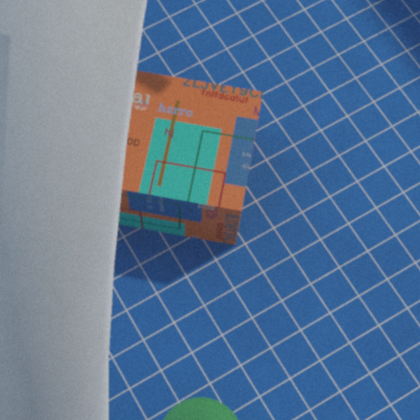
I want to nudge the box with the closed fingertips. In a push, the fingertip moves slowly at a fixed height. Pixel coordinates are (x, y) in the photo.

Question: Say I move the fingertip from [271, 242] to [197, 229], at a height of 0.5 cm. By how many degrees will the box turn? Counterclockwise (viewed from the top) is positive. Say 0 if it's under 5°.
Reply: -31
